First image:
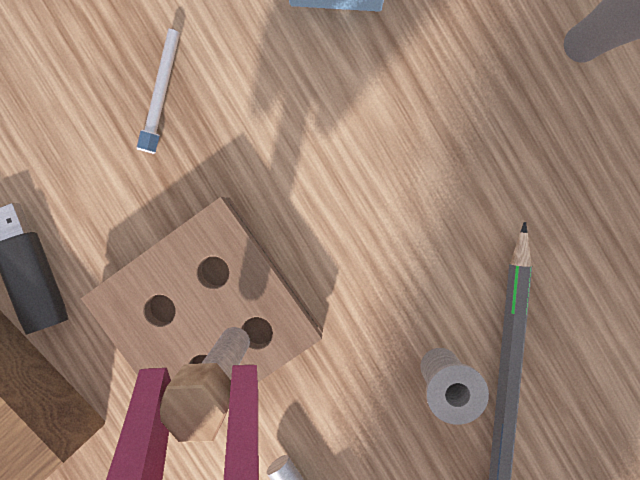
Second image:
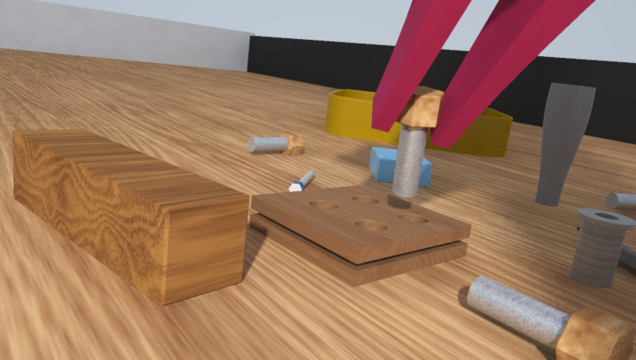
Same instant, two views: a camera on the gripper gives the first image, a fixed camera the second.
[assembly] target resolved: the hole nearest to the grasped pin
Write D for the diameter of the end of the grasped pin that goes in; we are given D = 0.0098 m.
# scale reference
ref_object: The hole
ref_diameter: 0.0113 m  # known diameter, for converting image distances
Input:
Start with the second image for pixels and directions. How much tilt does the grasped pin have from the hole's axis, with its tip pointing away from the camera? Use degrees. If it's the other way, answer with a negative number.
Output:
10
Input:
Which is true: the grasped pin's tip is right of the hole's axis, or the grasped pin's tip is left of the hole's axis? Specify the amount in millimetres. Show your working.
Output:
Tip at (404, 192), hole at (413, 218)
Gap along the axis ≈ 10.0 mm
Pushed straight in, it lands at (400, 216)
Its miss has a component of 13.3 px left
Scale that way ≈ 2.61 px/mm
Offset = 13.3 / 2.61 = 5.1 mm
So: Left, 5.1 mm
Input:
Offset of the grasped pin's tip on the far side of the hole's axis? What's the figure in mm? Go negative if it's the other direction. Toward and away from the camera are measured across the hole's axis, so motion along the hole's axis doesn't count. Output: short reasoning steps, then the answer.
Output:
The second image: tip at (404, 192), hole at (413, 218)
The first image: tip at (235, 340), hole at (256, 333)
Let g be the gap along the axis, d the offset away from the second image's camera, and s the offset to the right in the second image
s ≈ -5.1 mm
In the second image it looks 9.2 mm out along the axis: 0.96 g + 0.27 d = 9.2
In the first image it looks 5.8 mm out along the axis: 0.33 g - 0.91 d - 0.25 s = 5.8
Solving: g = 10.0 mm, d = -1.4 mm
So: -1.4
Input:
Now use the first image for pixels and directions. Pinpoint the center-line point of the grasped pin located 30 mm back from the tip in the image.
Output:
(203, 392)
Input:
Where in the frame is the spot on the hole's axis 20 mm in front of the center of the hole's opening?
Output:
(244, 351)
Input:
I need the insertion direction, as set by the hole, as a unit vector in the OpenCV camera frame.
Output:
[0.04, -0.08, 1.00]
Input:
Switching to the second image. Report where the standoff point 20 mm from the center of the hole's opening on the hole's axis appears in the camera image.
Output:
(422, 168)
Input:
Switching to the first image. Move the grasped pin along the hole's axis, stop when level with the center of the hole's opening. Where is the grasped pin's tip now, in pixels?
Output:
(241, 332)
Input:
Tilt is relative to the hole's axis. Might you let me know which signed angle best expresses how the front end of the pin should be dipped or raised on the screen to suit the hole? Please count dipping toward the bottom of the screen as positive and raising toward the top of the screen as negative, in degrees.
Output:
+10°
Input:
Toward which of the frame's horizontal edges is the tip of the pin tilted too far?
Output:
Toward the top edge
